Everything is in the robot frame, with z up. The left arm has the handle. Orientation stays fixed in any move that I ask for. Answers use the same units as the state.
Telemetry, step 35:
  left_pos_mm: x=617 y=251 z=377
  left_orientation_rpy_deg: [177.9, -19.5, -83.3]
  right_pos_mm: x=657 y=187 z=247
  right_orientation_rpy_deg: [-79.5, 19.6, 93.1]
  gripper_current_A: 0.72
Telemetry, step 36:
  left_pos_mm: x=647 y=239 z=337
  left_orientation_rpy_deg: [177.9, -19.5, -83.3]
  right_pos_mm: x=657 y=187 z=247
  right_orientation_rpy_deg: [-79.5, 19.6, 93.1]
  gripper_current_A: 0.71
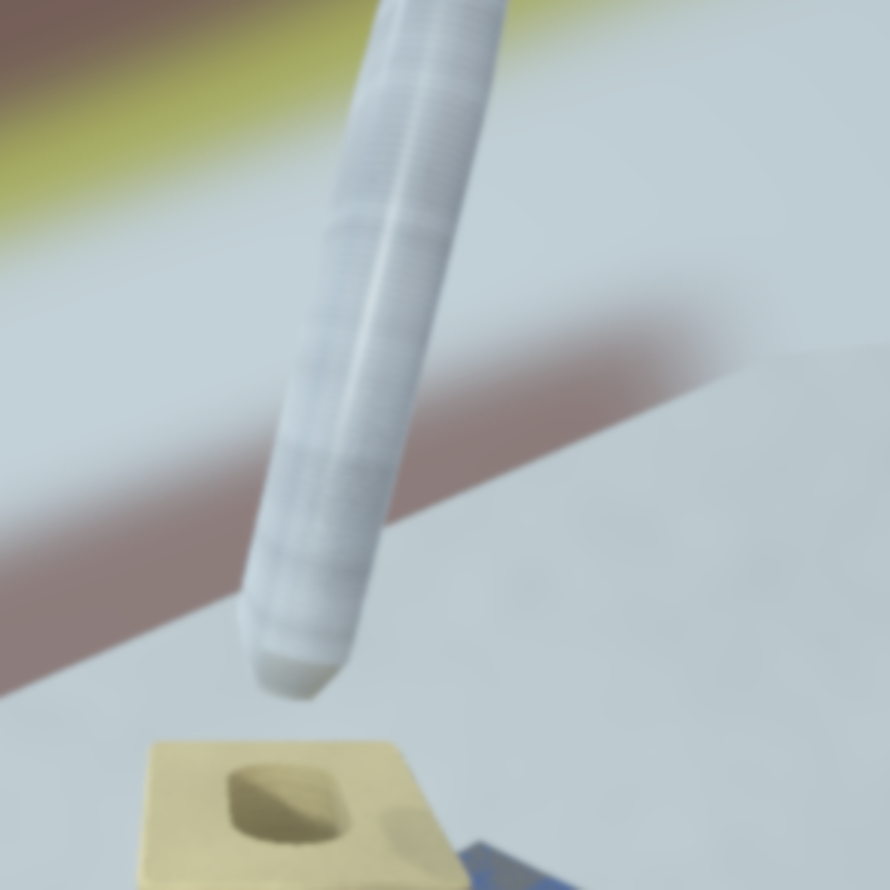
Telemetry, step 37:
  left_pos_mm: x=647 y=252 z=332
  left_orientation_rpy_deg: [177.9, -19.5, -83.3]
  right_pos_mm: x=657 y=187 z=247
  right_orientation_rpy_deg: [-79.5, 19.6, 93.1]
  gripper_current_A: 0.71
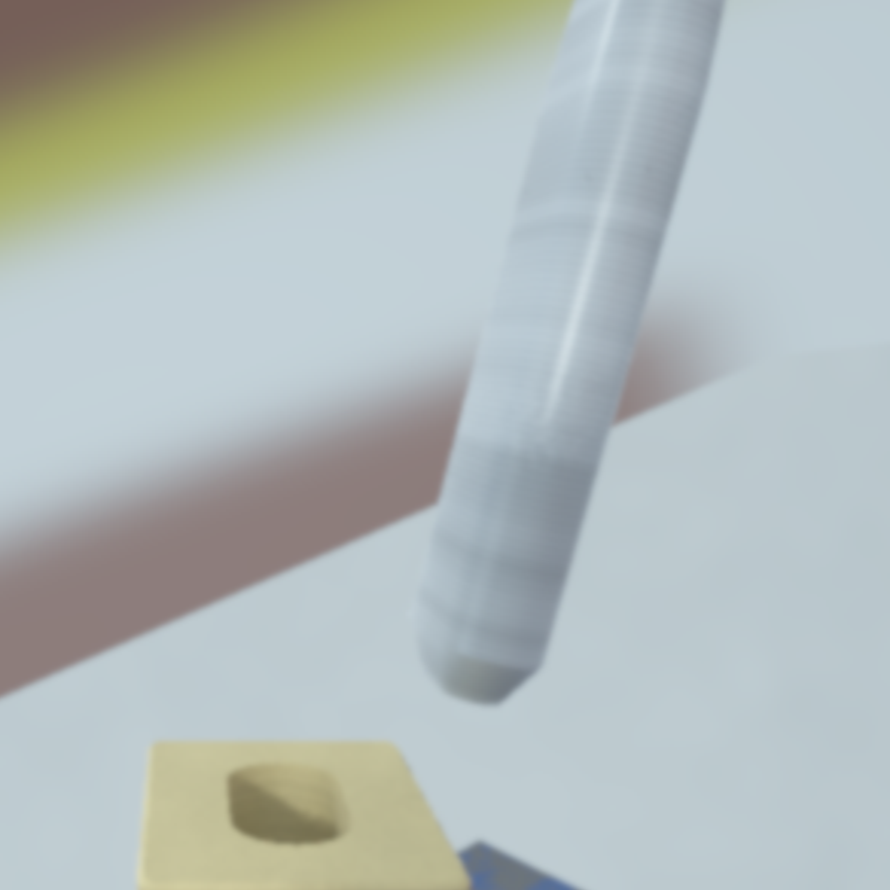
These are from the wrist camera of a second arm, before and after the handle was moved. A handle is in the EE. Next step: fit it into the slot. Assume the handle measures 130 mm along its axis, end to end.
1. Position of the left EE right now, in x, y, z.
x=647 y=252 z=332

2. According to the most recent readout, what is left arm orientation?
[177.9, -19.5, -83.3]

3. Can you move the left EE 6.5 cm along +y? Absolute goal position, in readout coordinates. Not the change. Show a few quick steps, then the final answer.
Now at x=647 y=252 z=332
Move by x=0 y=65 z=0
x: 647 + 0 = 647
y: 252 + 65 = 317
z: 332 + 0 = 332
Answer: x=647 y=317 z=332

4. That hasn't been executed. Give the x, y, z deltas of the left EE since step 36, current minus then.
x=0 y=13 z=-5
